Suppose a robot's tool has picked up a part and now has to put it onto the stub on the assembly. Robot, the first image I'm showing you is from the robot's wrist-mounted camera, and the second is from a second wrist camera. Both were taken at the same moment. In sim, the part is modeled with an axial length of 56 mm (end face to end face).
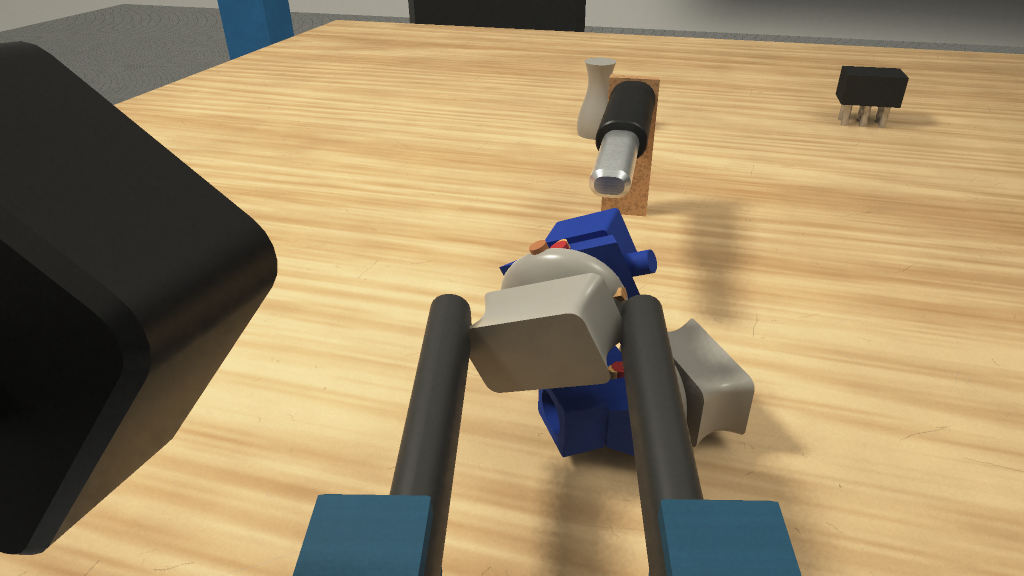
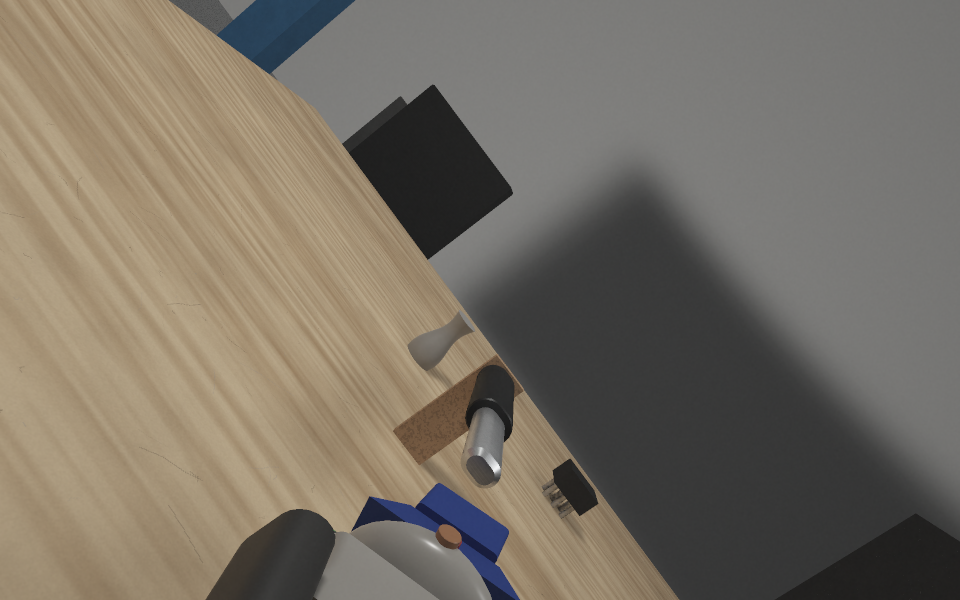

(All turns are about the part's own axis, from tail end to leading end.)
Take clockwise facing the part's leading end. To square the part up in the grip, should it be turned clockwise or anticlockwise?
anticlockwise
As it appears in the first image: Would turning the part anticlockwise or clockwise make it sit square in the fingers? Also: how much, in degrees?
clockwise, 26°
